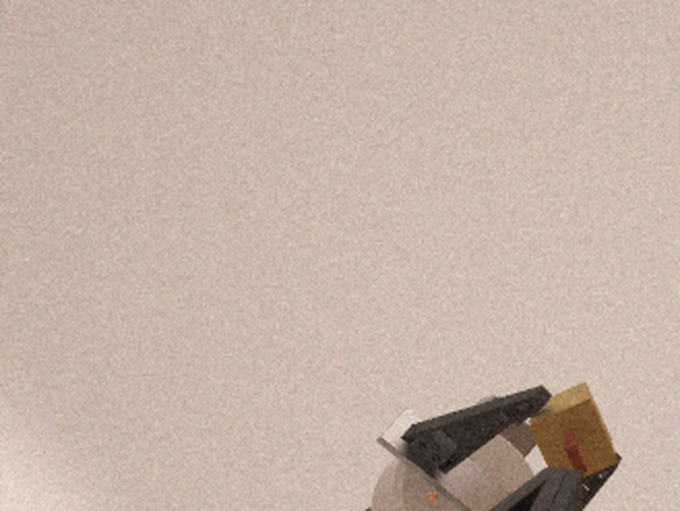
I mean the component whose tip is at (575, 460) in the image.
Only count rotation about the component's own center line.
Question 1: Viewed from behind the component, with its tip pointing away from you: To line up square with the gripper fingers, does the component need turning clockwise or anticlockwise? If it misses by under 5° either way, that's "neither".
clockwise

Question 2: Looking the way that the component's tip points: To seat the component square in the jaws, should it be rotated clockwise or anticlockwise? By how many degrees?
23° clockwise

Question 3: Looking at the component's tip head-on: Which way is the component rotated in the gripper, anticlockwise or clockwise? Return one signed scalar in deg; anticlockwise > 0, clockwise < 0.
-23
